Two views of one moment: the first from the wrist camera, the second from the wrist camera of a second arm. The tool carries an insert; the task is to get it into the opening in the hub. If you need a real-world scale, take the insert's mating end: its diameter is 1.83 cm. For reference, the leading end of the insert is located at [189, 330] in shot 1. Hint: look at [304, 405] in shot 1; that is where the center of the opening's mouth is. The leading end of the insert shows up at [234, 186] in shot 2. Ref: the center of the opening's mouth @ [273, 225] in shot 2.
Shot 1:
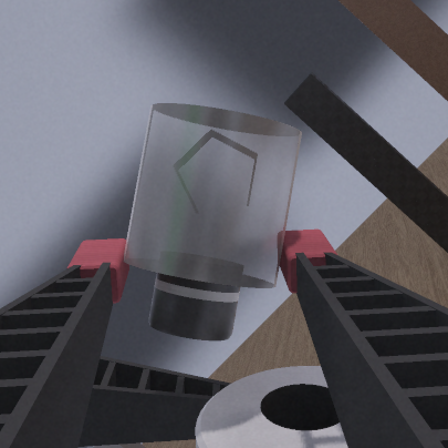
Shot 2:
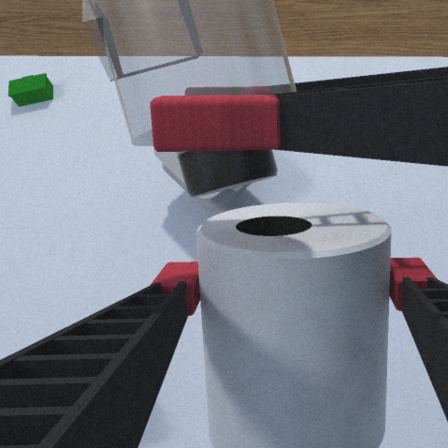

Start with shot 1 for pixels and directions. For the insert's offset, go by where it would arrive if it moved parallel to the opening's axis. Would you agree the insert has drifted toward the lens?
No
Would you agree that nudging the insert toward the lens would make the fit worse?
No
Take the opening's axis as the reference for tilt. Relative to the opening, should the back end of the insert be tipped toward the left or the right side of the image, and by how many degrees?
Toward the left side, 12 degrees
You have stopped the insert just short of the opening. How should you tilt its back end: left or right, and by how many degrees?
Left, 12°
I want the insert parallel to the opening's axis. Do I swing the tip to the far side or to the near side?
Far side
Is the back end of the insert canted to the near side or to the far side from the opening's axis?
Far side
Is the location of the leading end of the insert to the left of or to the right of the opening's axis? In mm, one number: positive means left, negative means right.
23.9
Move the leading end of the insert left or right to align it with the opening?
Right
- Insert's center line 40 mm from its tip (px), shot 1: [221, 147]
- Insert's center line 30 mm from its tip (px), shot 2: [193, 36]
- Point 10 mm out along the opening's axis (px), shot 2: [272, 185]
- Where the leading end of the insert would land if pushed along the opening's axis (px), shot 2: [237, 256]
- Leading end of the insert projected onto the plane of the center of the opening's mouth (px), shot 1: [192, 393]
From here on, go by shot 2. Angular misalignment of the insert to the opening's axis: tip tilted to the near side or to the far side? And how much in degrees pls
Near side, 13°
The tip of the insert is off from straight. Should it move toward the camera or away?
away
